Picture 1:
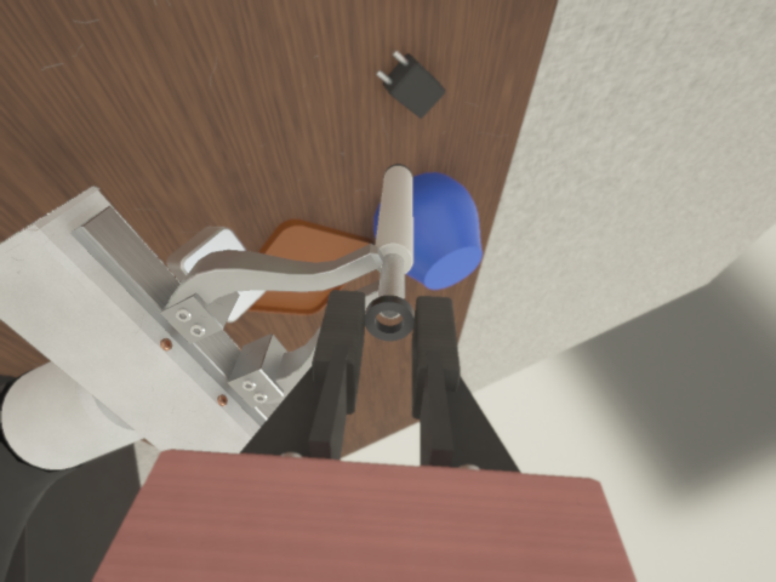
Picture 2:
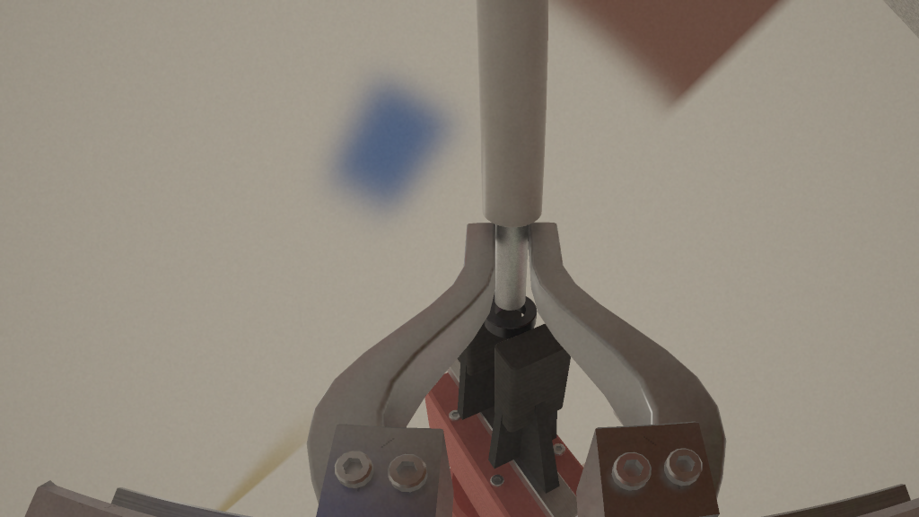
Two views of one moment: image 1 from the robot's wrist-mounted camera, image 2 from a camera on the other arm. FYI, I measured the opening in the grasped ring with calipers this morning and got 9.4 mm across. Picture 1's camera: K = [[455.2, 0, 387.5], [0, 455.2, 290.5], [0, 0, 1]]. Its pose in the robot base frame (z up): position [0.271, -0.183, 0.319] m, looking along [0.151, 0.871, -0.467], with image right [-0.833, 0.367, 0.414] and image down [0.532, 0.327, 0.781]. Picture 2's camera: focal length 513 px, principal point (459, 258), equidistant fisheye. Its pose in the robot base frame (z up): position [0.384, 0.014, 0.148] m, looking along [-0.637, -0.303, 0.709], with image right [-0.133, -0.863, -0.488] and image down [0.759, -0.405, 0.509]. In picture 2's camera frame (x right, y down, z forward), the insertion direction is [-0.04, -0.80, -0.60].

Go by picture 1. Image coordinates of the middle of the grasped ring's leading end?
(389, 314)
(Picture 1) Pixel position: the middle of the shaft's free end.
(390, 310)
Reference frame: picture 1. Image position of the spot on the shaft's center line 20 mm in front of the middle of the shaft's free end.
(387, 351)
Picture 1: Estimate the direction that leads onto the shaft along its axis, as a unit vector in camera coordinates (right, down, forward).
[0.04, -0.57, 0.82]
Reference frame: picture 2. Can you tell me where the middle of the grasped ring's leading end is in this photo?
(510, 309)
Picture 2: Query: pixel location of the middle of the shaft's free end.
(509, 303)
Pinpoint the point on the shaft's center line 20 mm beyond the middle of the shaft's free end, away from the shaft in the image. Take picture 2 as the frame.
(508, 349)
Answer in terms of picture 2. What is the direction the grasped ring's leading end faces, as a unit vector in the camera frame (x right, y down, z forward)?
[-0.04, -0.80, -0.60]
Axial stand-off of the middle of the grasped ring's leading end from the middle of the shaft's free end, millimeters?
2.2 mm
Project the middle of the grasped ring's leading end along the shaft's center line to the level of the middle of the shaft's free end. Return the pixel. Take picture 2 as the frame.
(510, 303)
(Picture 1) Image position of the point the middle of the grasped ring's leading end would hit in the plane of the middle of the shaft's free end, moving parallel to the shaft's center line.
(390, 310)
